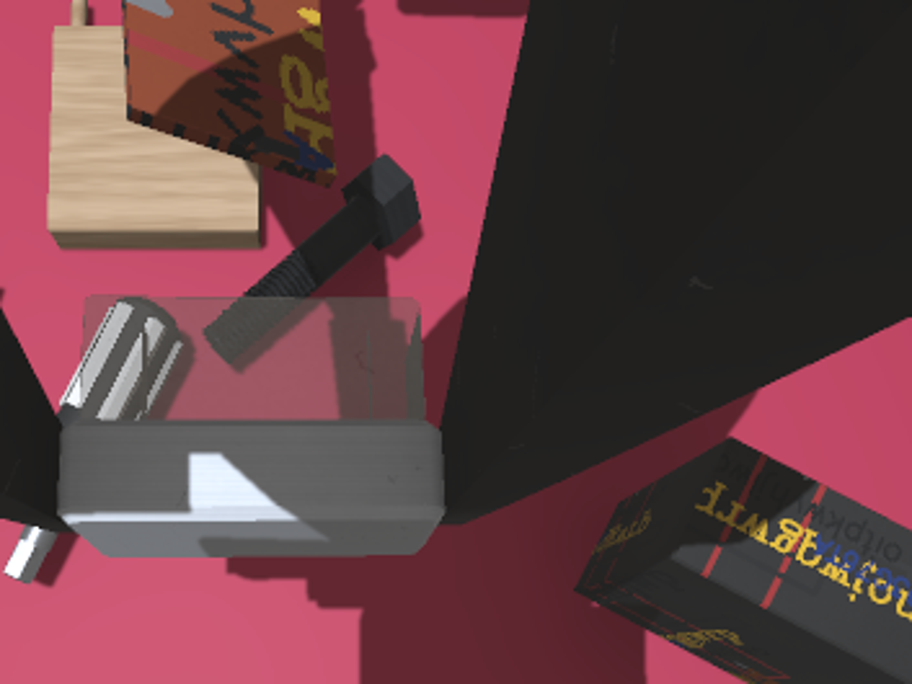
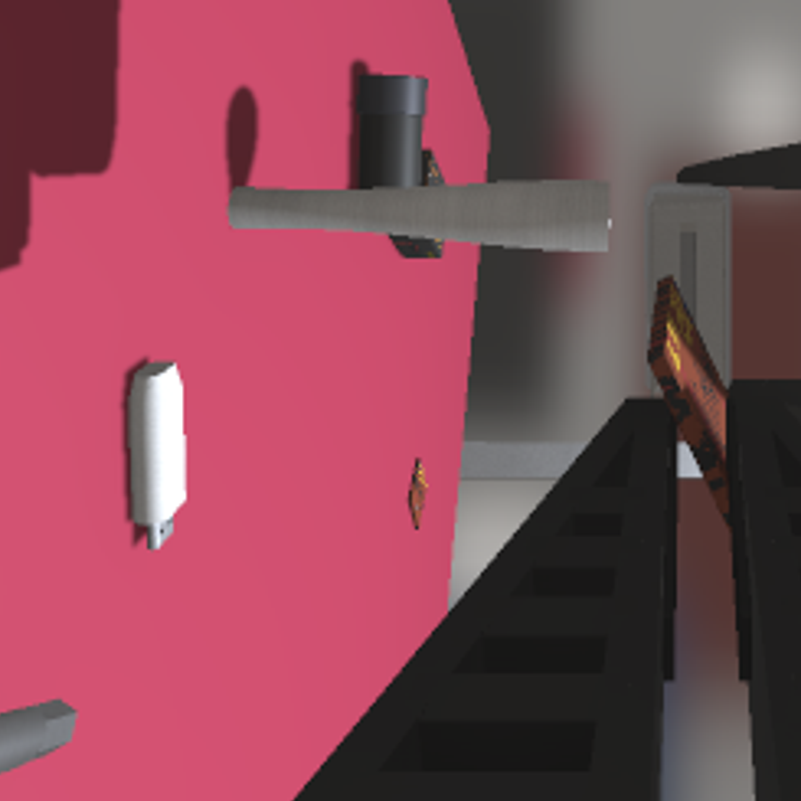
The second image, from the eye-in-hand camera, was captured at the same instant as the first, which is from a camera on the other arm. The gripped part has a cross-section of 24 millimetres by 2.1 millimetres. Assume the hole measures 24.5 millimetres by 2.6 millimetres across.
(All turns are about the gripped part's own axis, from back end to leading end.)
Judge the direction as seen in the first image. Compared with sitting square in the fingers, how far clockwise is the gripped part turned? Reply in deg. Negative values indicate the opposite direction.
25
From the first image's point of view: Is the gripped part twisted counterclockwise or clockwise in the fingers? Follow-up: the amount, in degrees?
Clockwise, 25°
